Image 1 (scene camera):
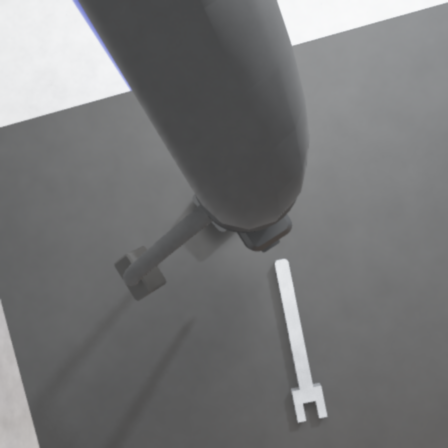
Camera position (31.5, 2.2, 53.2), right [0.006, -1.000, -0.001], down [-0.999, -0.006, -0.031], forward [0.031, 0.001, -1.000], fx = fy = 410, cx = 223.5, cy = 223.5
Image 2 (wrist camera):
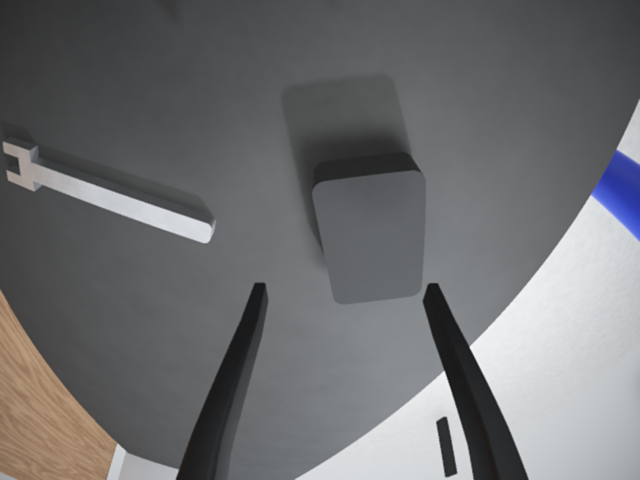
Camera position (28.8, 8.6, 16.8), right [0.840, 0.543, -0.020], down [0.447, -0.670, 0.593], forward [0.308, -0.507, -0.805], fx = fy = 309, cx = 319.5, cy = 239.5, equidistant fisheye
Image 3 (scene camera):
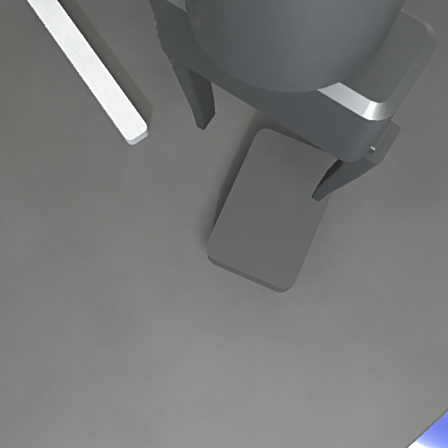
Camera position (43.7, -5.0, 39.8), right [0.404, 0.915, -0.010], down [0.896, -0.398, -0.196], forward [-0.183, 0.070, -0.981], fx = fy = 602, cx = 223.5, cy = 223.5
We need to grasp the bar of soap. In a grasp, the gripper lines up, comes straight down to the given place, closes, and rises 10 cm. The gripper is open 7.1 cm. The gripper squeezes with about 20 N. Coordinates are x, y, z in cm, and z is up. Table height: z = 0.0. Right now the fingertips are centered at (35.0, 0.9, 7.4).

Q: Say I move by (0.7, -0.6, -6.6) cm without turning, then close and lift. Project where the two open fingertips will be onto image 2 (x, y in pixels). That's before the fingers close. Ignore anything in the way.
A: (288, 226) and (401, 228)

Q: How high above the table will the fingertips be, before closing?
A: 0.9 cm

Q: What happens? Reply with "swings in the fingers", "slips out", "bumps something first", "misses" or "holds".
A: bumps something first
